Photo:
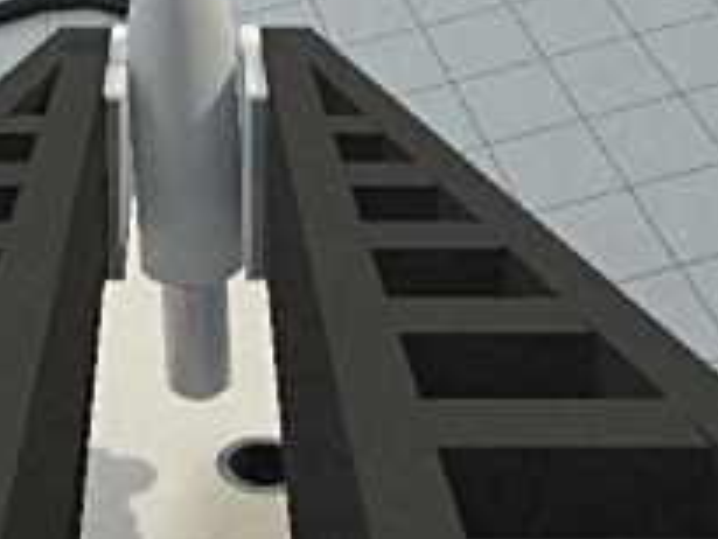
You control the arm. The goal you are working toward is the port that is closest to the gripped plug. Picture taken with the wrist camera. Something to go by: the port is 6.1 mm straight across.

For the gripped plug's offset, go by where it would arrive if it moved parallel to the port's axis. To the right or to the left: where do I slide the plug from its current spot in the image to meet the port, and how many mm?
To the right, 5.4 mm
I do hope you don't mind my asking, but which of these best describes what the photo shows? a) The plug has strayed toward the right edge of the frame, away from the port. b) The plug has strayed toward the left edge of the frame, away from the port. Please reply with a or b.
b
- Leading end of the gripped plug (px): (200, 389)
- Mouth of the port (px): (265, 464)
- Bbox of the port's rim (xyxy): [228, 443, 302, 487]
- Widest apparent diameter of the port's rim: 74 px
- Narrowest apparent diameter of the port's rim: 44 px
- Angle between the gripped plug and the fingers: 90.1°
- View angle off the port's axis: 57.2°
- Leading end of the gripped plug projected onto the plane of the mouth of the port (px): (200, 467)
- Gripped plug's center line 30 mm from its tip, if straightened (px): (200, 35)
